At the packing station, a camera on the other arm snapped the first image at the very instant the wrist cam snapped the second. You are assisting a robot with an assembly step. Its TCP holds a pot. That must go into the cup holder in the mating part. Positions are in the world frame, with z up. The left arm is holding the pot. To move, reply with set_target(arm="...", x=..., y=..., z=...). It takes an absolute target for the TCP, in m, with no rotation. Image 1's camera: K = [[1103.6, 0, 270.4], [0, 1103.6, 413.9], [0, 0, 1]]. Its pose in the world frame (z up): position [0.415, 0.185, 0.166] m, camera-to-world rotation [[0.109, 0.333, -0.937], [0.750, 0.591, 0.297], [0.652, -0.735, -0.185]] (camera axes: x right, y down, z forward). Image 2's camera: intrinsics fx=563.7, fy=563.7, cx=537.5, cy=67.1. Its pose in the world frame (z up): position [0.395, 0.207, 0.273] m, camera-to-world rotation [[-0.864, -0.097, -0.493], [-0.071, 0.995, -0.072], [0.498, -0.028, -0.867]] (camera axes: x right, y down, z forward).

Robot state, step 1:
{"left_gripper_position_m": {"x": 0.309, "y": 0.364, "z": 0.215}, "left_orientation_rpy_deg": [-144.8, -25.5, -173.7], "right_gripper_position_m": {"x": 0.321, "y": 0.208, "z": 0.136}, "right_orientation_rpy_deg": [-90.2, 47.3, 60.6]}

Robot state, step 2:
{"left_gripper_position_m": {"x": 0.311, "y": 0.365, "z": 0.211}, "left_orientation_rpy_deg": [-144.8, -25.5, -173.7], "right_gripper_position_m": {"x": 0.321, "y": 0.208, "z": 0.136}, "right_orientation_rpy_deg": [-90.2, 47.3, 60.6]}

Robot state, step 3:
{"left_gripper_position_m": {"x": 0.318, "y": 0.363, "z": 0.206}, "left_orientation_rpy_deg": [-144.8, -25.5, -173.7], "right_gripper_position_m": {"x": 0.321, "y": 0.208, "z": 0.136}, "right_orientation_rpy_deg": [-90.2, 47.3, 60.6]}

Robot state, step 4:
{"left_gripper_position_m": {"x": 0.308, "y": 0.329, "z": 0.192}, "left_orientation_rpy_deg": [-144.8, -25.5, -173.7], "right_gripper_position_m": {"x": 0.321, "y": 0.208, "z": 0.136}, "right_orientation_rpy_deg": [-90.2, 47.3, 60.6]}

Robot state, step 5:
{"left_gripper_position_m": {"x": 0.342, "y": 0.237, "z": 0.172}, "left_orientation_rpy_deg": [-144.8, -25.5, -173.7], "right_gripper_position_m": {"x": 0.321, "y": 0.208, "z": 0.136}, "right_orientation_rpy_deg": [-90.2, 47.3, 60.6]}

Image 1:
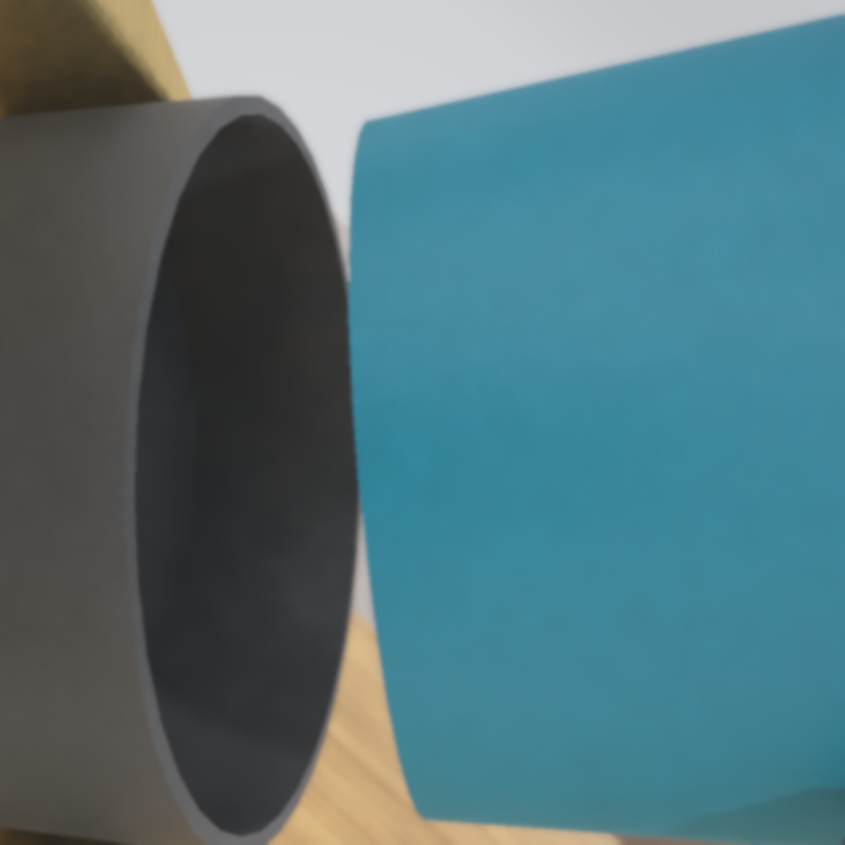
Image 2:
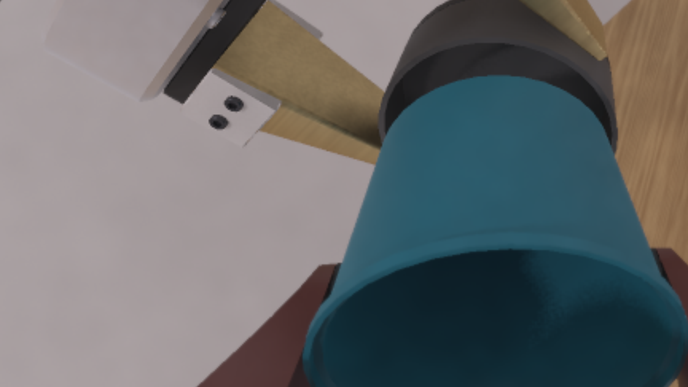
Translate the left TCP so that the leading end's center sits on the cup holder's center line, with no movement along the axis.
set_target(arm="left", x=0.343, y=0.237, z=0.172)

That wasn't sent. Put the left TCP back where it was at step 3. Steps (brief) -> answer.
Now at {"x": 0.342, "y": 0.237, "z": 0.172}
Move by {"x": -0.024, "y": 0.126, "z": 0.034}
x: 0.342 - 0.024 = 0.318
y: 0.237 + 0.126 = 0.363
z: 0.172 + 0.034 = 0.206
=> set_target(arm="left", x=0.318, y=0.363, z=0.206)
